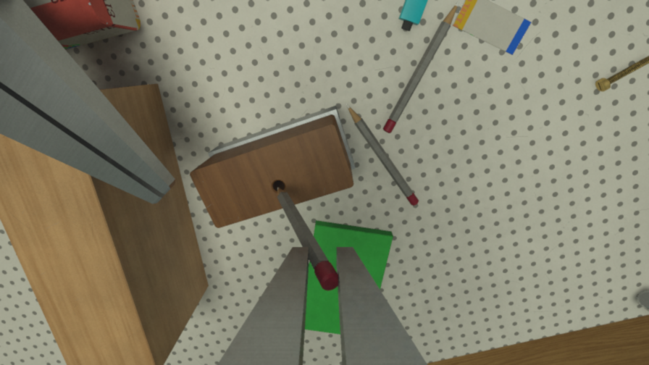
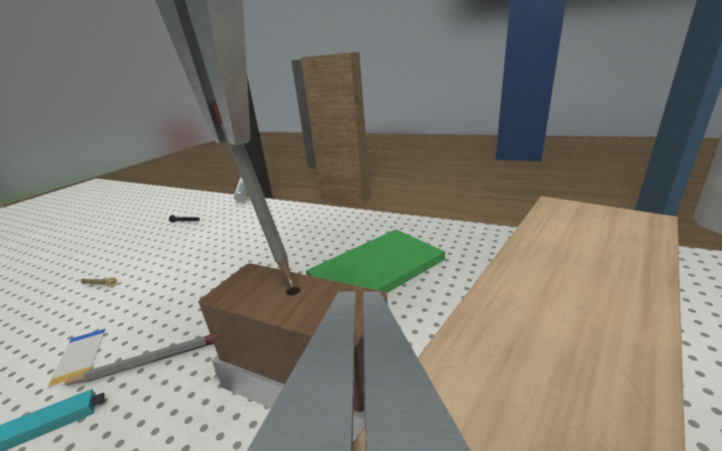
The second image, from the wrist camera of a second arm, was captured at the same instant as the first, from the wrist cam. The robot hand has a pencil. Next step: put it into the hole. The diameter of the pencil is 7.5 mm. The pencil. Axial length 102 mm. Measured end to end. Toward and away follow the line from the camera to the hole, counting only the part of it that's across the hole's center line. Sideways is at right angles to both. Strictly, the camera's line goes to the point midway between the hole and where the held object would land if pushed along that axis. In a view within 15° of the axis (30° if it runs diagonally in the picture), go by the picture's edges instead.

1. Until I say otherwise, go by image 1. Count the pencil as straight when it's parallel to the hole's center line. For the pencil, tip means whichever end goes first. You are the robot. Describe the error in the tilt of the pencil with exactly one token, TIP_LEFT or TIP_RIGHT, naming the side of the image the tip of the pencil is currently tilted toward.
TIP_LEFT
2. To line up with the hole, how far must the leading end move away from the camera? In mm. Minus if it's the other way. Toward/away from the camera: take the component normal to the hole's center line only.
0
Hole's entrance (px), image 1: (278, 186)
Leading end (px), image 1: (278, 187)
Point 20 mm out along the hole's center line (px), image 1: (273, 198)
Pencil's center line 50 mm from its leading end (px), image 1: (296, 221)
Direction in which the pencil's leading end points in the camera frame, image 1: [-0.31, -0.32, 0.89]
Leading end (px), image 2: (292, 286)
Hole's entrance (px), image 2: (293, 290)
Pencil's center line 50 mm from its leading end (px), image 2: (258, 201)
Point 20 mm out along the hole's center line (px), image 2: (286, 259)
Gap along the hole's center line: 3 mm
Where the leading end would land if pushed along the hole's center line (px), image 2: (293, 290)
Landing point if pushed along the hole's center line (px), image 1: (278, 186)
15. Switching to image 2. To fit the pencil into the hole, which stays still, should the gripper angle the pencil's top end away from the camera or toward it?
Angle the top end 18 degrees toward the camera.
